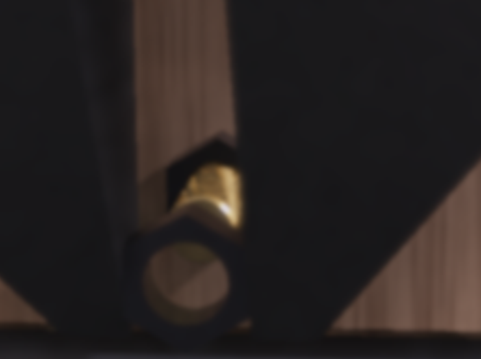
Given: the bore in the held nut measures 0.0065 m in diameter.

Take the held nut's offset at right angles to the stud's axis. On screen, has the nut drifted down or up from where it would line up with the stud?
Down
